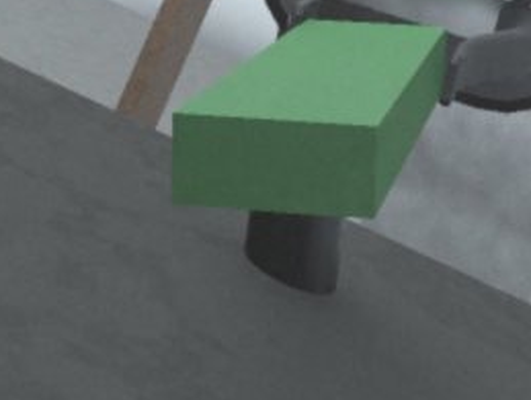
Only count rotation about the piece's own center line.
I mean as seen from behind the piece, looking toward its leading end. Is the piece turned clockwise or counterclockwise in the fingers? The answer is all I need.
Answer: Clockwise
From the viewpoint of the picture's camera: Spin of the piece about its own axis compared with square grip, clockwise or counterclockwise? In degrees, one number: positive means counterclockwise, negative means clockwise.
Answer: 14.3
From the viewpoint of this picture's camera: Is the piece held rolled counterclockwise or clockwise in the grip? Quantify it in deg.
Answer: 14.3° counterclockwise
